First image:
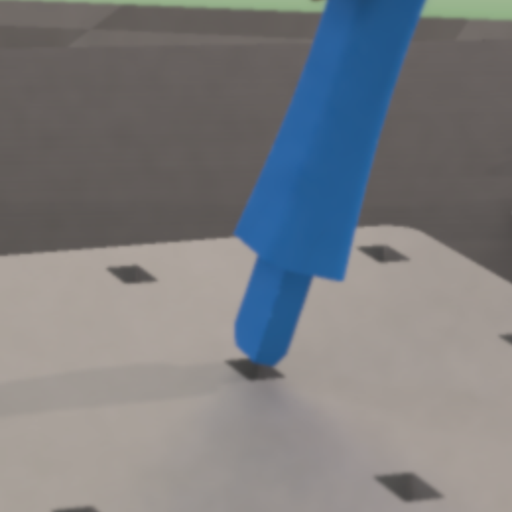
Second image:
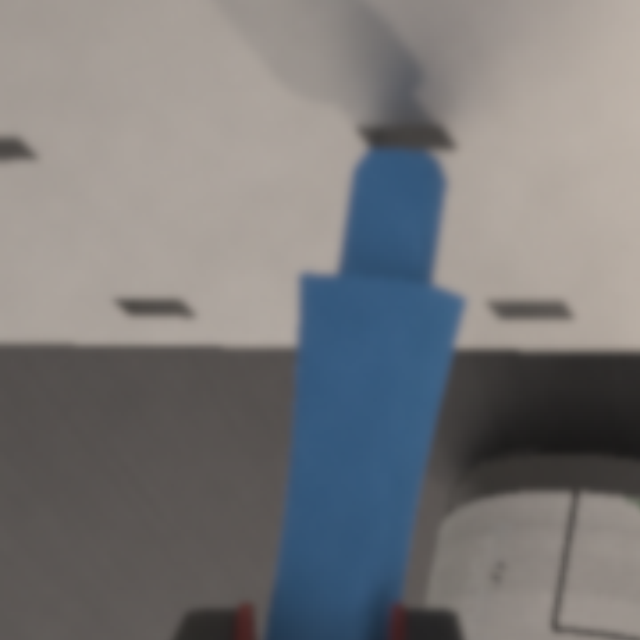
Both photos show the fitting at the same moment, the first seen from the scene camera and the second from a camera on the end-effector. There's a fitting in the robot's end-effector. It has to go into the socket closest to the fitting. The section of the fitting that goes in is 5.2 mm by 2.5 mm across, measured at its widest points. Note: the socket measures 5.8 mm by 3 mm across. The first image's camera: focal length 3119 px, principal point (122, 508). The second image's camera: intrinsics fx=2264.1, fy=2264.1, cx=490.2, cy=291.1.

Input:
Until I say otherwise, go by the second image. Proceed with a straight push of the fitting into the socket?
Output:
Not yet. Tilt the fitting's rear end 4° to the left and 17° nearer to the camera, pivoting on its tip. Turn it 2° clockwise, as seen from its rear end. Then guide it straight in.
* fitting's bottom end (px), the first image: (254, 355)
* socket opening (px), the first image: (254, 368)
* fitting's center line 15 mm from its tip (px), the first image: (317, 169)
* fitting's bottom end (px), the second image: (403, 153)
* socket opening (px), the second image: (406, 138)
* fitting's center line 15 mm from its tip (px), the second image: (366, 402)
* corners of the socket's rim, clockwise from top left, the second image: (353, 126), (441, 124), (459, 150), (372, 152)
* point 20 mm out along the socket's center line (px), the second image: (339, 446)
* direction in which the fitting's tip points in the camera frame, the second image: [0.14, -0.98, 0.13]
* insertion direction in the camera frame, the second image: [0.17, -0.89, 0.42]
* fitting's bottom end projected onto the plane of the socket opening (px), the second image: (406, 138)
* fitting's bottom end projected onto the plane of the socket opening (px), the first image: (254, 368)
